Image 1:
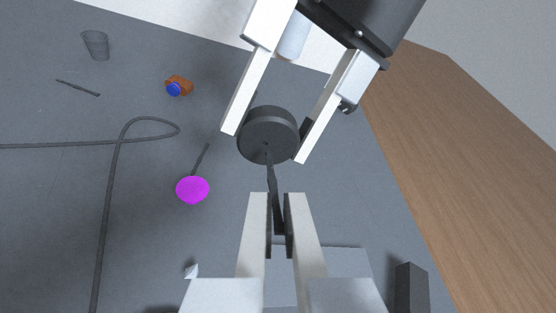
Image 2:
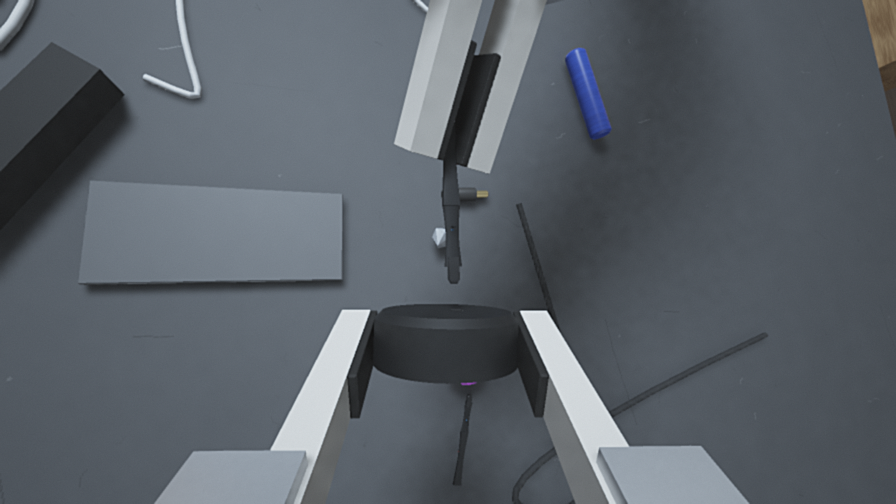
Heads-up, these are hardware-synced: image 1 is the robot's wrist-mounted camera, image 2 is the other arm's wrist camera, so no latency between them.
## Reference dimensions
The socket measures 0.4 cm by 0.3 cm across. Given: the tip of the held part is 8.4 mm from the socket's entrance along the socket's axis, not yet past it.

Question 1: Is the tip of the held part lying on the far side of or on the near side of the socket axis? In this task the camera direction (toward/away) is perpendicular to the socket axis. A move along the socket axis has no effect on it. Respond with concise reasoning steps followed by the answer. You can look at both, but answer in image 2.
Image 2: leading end at [454, 283], socket at [456, 310]
Image 1: leading end at [267, 151], socket at [264, 143]
Let g be the gap along the axis, d the offset away from image 2's camera, and s the offset to the right in image 2
s ≈ -0.9 mm
In image 2 it looks 8.2 mm out along the axis: 0.99 g + 0.11 d = 8.2
In image 1 it looks 1.6 mm across the axis (right is positive): -0.58 d - 0.81 s = 1.6
Solving: g = 8.4 mm, d = -1.5 mm
Answer: Near side

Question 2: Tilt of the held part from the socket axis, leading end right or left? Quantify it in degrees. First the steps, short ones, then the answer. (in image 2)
Leading end at [454, 283]
30 mm back along its center line: [450, 189]
If it were straight, that would be at [455, 190]
The difference has a component of 5.3 px left
At about 3.13 px/mm, that's 5.3 / 3.13 = 1.7 mm
Its tail end leans asin(1.7 / 30) = 3° that way, so its leading end points right
Answer: Right, 3 degrees

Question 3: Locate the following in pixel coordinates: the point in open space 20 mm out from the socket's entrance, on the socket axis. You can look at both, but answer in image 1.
[265, 164]

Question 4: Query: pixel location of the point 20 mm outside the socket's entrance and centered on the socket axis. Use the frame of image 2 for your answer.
[457, 247]

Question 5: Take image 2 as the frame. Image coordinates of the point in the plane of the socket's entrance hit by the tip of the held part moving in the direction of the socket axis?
[453, 310]

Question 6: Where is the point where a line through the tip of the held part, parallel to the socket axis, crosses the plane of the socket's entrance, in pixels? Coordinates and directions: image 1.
[267, 142]

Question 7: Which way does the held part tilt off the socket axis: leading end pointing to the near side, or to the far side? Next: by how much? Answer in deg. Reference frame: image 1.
Near side, 1 degree
